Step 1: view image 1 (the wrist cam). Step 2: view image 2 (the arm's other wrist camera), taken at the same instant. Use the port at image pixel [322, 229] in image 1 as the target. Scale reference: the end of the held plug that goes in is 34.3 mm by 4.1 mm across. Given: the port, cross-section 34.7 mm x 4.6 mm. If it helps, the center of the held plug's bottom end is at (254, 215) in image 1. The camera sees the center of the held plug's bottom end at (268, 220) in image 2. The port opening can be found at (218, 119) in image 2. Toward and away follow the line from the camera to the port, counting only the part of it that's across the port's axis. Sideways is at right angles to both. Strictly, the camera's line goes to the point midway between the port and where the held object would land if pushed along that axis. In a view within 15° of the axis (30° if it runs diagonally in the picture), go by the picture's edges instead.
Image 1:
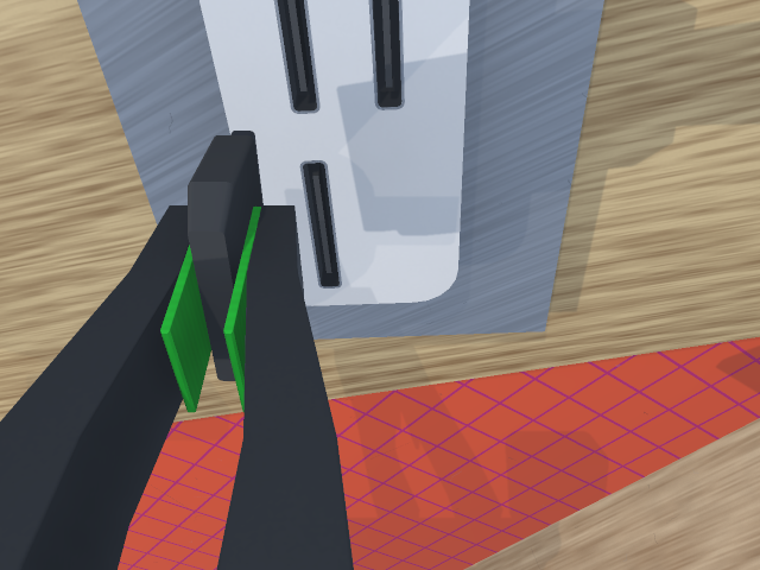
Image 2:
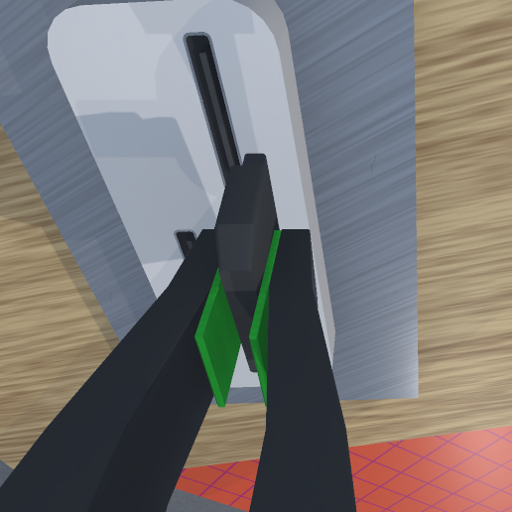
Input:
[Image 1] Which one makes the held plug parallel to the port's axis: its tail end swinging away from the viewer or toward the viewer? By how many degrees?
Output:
5.6° away
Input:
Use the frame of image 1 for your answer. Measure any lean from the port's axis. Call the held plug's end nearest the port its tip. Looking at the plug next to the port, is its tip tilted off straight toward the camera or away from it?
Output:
Its tip is tilted off away from the camera.
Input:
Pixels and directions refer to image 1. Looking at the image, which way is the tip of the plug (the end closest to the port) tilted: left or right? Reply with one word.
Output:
right
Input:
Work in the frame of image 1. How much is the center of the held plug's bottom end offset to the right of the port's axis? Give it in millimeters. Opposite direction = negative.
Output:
-14.1
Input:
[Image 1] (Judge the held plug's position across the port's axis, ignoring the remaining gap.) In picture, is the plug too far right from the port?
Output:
No
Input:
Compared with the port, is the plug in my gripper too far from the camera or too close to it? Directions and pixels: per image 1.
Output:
It's too close to the camera.
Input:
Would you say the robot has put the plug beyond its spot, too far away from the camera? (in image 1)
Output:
No
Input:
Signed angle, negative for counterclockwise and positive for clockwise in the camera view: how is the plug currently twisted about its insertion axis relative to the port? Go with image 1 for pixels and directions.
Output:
2.9°
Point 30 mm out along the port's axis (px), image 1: (312, 327)
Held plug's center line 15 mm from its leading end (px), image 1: (238, 260)
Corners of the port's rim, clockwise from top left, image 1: (302, 163), (324, 162), (339, 286), (321, 286)
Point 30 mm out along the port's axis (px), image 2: (181, 195)
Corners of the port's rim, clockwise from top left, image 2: (184, 35), (207, 34), (246, 188), (227, 189)
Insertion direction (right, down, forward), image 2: [0.00, -0.68, 0.73]
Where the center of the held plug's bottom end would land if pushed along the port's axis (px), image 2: (278, 182)
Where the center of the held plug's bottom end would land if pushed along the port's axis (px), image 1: (264, 170)
